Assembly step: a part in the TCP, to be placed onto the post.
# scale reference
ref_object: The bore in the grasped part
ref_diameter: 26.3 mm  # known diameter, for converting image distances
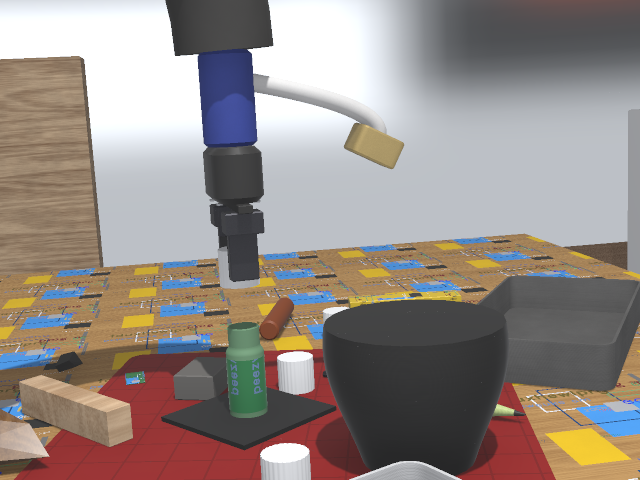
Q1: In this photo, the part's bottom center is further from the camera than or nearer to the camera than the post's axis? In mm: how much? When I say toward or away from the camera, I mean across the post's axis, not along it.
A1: Can't tell exactly from this view: probably between 8 mm nearer and 6 mm further. A closer look or another angle would help.

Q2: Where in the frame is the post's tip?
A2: x=243, y=325

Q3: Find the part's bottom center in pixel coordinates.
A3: x=240, y=284

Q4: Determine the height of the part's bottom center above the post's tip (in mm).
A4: 33 mm

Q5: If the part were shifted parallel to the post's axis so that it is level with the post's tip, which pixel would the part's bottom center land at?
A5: x=243, y=325

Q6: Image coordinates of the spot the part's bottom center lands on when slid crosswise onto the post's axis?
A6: x=240, y=284
